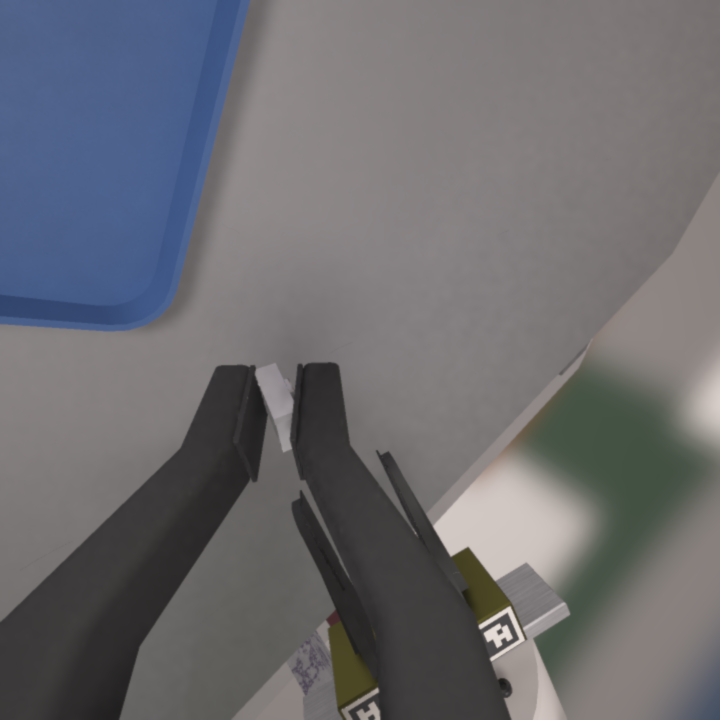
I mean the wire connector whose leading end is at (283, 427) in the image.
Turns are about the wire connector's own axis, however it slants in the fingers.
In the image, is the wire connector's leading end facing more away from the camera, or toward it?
away

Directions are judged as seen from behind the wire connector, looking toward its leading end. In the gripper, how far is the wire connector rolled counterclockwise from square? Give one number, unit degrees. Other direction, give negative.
+25

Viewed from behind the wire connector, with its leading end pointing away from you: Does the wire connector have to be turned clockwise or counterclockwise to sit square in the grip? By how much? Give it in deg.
25 deg clockwise
